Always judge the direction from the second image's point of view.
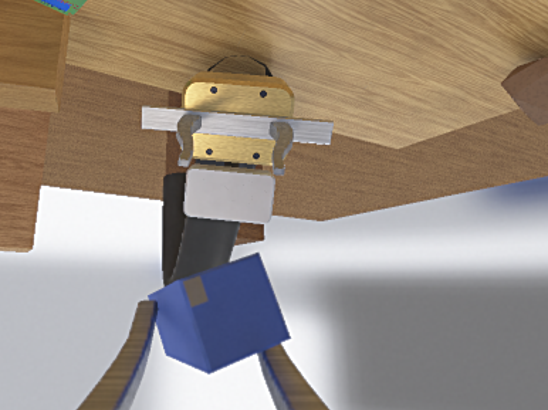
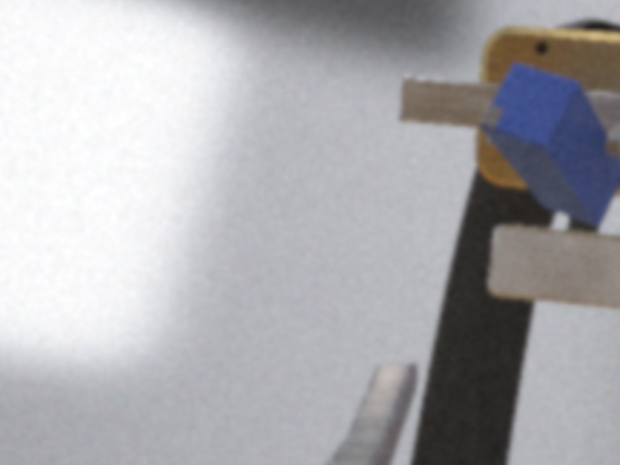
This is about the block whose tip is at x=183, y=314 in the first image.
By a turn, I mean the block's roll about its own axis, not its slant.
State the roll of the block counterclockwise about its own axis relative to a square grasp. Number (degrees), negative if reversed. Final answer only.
-19.8
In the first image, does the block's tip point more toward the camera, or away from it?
away
